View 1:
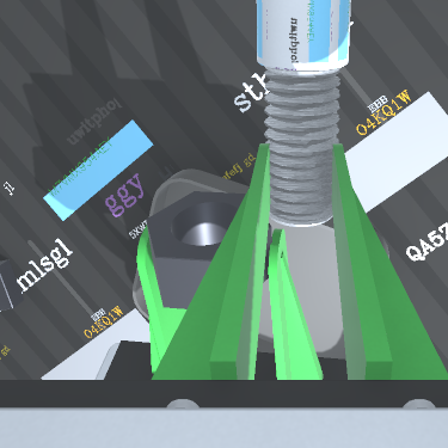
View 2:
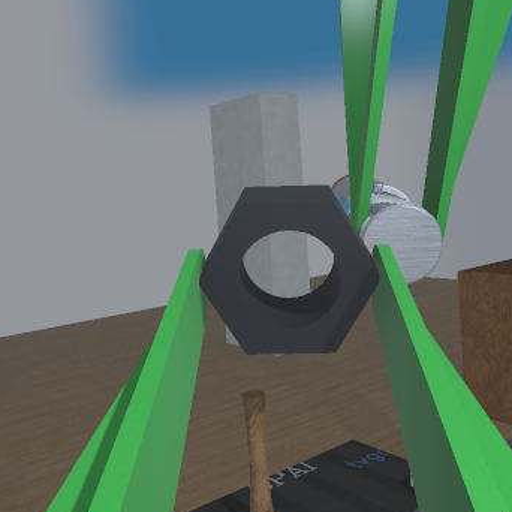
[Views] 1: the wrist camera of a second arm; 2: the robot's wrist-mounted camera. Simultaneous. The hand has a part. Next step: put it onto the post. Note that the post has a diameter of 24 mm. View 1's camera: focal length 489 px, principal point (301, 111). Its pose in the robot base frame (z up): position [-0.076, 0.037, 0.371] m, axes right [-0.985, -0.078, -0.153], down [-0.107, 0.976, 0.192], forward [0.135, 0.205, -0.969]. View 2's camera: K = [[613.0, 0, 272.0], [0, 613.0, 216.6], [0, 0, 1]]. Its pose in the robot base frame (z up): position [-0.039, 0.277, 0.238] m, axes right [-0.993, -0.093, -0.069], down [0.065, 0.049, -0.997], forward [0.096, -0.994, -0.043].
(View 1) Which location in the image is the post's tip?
(300, 210)
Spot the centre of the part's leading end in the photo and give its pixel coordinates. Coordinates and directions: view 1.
(207, 222)
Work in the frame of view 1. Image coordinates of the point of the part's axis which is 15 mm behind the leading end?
(211, 257)
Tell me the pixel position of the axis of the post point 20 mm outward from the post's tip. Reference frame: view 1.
(299, 264)
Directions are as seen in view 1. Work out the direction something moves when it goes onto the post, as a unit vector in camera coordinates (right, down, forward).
[0.01, -0.96, -0.27]
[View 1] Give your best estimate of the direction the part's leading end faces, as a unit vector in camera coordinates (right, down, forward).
[-0.01, -0.92, -0.39]
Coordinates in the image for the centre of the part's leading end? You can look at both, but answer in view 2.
(288, 254)
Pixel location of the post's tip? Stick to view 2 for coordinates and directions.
(402, 245)
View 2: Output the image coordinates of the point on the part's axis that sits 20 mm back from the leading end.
(289, 280)
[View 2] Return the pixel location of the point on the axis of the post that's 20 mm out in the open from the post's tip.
(416, 258)
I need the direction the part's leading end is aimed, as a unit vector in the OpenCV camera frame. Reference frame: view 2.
[0.02, -0.24, 0.97]
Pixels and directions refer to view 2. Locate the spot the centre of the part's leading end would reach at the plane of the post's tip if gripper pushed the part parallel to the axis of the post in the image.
(288, 250)
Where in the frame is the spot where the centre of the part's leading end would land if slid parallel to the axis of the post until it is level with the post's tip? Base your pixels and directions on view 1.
(207, 203)
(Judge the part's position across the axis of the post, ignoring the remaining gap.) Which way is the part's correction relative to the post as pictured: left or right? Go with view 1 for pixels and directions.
Right
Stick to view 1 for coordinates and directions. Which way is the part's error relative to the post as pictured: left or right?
Left
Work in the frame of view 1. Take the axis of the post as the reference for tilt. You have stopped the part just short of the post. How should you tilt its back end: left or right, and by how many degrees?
Left, 2°
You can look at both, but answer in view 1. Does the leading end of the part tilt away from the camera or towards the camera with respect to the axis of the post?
Towards
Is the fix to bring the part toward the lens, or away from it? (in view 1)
Toward the lens, 7 mm.
